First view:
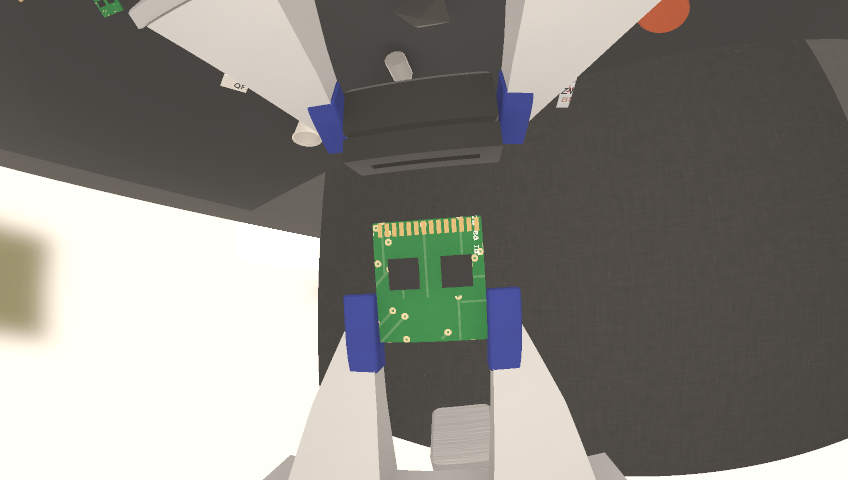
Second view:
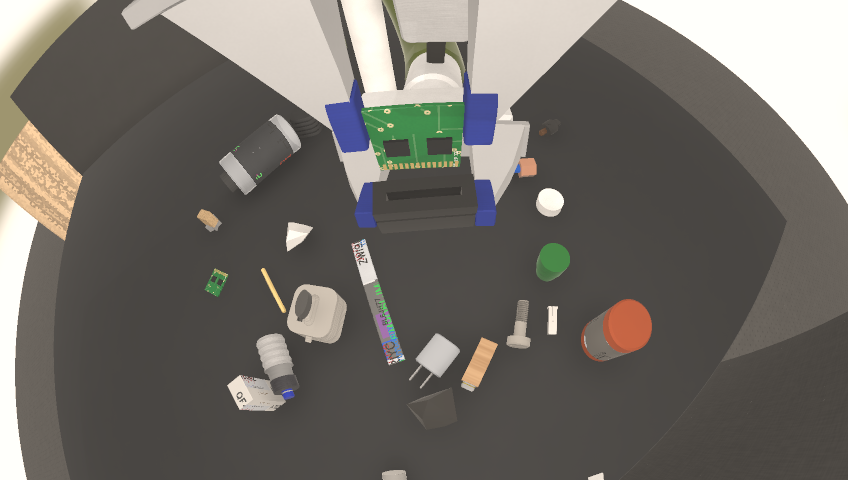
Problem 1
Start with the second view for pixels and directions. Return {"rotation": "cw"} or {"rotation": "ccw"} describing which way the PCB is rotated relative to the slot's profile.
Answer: {"rotation": "cw"}

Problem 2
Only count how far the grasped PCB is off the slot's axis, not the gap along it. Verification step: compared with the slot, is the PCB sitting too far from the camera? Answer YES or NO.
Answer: YES

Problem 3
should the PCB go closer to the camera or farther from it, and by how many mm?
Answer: closer to the camera, 2.4 mm
